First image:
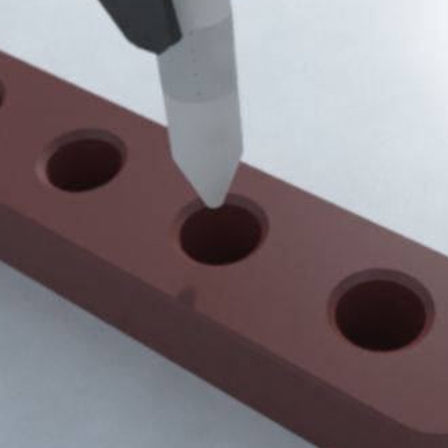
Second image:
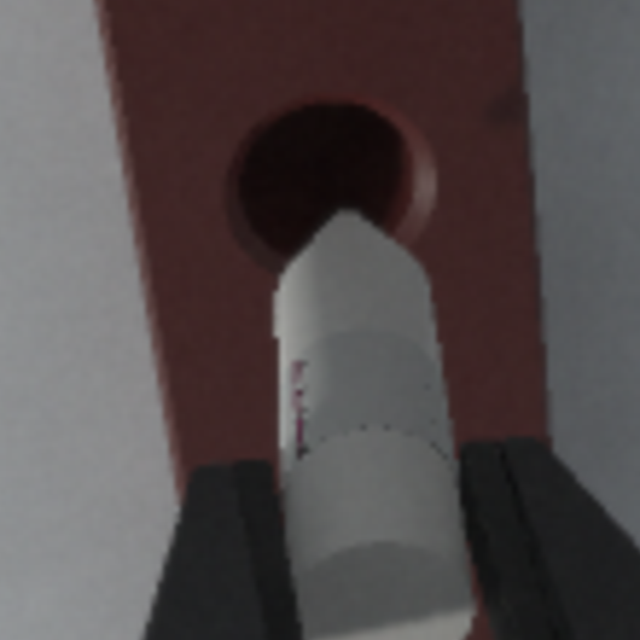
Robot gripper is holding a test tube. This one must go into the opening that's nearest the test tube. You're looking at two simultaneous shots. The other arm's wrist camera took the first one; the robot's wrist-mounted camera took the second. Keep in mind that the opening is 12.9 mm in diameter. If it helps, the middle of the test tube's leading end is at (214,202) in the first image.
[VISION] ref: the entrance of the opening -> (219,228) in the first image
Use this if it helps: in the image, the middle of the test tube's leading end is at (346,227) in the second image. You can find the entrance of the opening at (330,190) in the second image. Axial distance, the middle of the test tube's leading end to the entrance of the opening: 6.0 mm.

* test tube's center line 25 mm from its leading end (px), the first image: (194,43)
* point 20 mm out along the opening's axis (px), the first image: (202,126)
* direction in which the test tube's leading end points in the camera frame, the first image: [0.05, 0.67, 0.74]
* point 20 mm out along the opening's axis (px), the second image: (378,330)
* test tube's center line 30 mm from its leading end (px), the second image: (371,505)
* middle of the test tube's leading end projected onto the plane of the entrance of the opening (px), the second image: (333,189)
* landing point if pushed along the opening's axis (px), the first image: (218,230)

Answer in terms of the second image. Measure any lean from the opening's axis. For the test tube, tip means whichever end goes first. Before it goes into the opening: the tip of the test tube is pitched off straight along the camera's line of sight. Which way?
Toward the lens

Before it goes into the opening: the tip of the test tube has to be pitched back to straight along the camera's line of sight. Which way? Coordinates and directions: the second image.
Away from the lens

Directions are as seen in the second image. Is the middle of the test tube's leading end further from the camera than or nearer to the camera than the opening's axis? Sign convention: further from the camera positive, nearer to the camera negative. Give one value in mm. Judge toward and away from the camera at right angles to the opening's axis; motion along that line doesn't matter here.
-0.1

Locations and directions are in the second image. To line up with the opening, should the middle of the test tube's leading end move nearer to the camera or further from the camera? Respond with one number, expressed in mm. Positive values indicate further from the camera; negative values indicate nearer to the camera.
0.1

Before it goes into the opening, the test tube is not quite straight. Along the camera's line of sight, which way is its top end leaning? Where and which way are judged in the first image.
Away from the camera
